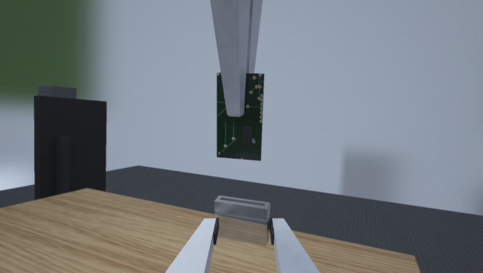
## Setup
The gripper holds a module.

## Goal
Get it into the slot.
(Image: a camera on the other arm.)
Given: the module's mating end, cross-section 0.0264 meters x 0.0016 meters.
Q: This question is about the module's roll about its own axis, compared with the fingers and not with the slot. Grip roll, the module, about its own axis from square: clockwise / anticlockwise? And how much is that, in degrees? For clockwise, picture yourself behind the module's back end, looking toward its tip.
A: 5° anticlockwise
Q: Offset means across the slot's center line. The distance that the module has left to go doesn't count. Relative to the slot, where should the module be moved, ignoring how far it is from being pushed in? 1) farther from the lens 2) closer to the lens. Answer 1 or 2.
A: 2
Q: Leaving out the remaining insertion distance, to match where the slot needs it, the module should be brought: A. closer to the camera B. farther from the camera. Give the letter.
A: A
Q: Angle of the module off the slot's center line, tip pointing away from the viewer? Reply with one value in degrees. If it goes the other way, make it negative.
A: 0
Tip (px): [238, 158]
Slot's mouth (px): [242, 201]
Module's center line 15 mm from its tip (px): [239, 134]
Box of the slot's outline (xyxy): [219, 197, 265, 206]
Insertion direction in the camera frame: [-0.01, 0.97, 0.24]
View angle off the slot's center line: 63°
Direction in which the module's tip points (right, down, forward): [-0.03, 0.97, 0.23]
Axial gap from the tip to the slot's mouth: 26 mm
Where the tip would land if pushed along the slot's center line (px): [238, 199]
